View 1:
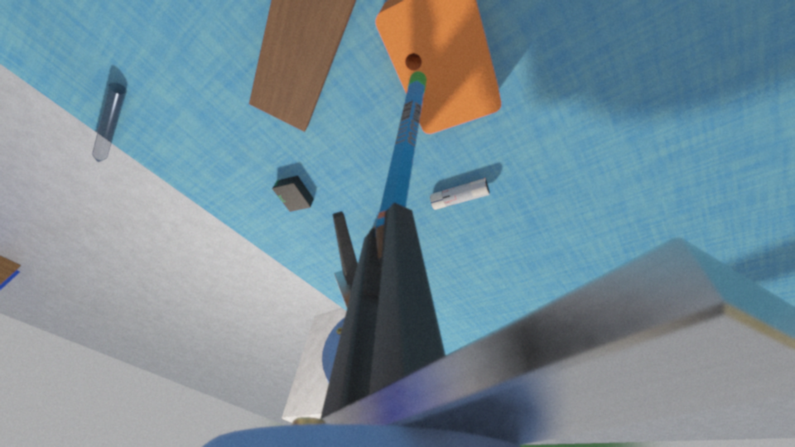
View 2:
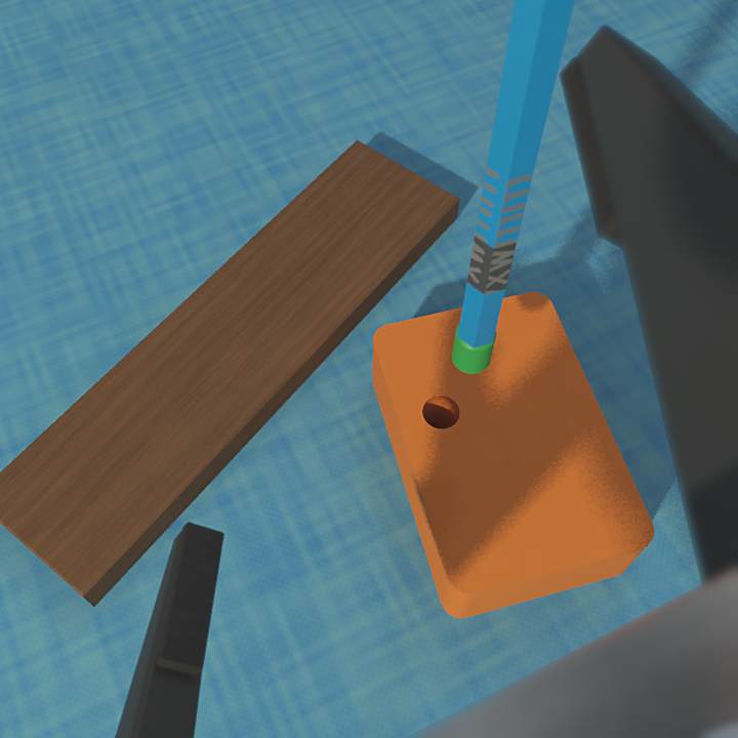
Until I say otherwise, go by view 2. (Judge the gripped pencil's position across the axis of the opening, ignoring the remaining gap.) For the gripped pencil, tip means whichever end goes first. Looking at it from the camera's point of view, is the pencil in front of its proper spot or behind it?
behind
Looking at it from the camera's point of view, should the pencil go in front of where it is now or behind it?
front
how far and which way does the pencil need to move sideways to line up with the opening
5.0 mm left
